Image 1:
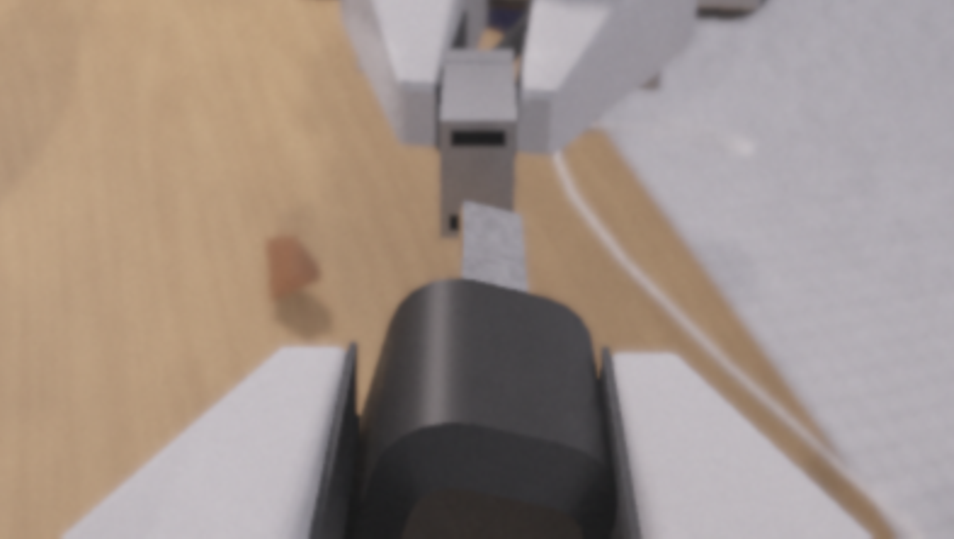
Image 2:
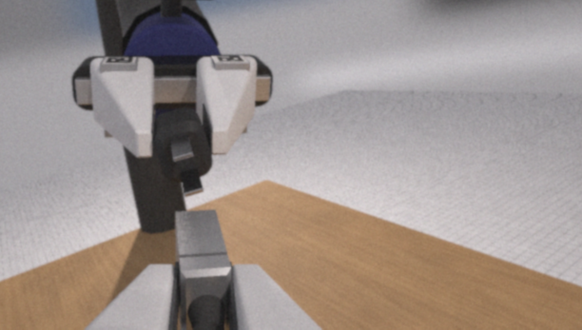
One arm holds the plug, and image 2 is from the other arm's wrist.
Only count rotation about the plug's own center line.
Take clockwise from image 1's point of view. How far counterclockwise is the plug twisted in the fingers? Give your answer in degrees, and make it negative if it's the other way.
-15
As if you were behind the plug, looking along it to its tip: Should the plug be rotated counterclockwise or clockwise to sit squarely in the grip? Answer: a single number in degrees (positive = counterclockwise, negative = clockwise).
15
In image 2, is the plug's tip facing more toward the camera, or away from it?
Toward
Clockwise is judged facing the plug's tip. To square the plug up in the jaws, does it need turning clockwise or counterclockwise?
Clockwise
